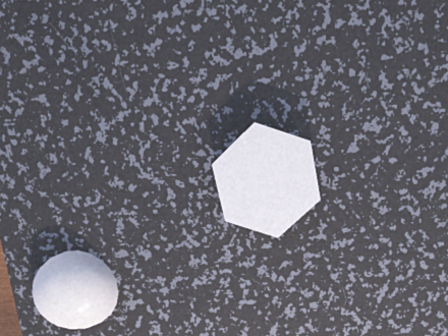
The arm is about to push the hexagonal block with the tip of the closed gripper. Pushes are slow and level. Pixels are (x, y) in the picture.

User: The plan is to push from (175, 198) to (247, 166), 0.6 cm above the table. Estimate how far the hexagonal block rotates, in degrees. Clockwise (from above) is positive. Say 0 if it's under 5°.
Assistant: 19
